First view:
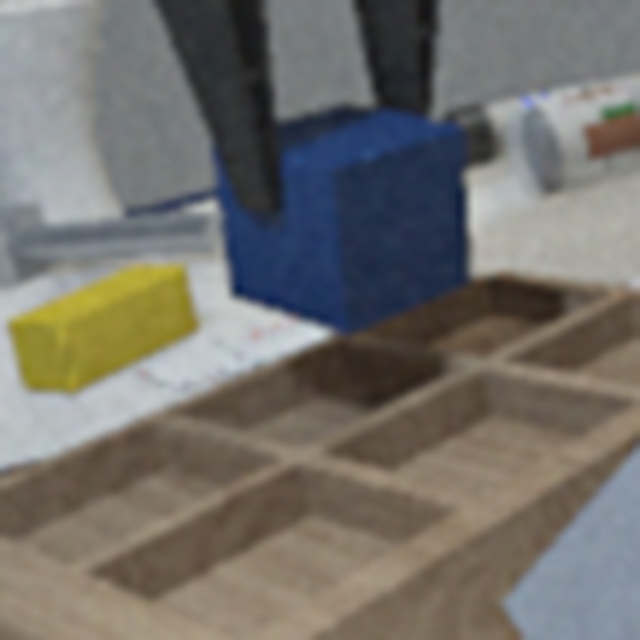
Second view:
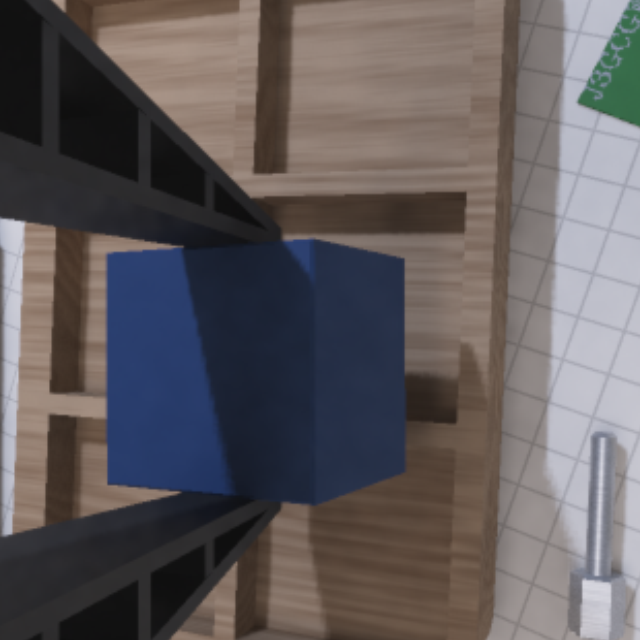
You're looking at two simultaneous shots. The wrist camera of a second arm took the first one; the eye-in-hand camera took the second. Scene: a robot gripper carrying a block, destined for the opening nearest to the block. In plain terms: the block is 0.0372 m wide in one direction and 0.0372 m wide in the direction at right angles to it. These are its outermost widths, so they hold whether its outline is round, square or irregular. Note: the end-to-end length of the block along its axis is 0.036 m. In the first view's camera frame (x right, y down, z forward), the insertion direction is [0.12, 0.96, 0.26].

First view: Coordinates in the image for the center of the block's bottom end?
x=353, y=291
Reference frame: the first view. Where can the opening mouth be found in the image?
x=322, y=389
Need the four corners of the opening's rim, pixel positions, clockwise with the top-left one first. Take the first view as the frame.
x=172, y=412, x=337, y=340, x=468, y=365, x=303, y=448
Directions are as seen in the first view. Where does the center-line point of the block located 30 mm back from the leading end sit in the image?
x=341, y=160
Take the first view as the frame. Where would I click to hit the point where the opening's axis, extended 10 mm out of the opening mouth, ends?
x=313, y=346
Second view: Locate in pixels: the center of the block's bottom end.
x=310, y=364
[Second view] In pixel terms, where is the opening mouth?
x=349, y=305
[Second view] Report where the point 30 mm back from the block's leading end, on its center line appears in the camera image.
x=223, y=369
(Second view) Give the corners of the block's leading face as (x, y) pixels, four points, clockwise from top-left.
x=226, y=270, x=403, y=261, x=403, y=469, x=227, y=456
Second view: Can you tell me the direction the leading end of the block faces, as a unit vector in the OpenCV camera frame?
[0.50, -0.01, 0.86]
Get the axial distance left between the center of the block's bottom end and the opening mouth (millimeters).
18.7 mm
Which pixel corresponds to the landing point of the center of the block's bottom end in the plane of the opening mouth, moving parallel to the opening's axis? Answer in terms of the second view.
x=340, y=363
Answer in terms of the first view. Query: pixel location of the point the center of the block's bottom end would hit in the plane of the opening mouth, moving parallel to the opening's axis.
x=368, y=370
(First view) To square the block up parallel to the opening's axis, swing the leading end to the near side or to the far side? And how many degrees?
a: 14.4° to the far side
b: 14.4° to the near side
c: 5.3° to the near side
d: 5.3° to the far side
c
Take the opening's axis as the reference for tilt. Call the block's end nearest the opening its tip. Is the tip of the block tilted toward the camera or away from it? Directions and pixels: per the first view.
away
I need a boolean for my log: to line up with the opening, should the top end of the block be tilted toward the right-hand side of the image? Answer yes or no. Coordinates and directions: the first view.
no
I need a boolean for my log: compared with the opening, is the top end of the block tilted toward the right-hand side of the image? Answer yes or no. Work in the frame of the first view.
yes
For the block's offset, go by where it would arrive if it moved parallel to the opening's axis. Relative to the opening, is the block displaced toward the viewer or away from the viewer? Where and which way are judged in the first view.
Away from the viewer
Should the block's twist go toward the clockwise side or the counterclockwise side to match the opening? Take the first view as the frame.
clockwise
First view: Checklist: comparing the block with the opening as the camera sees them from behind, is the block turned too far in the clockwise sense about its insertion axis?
No
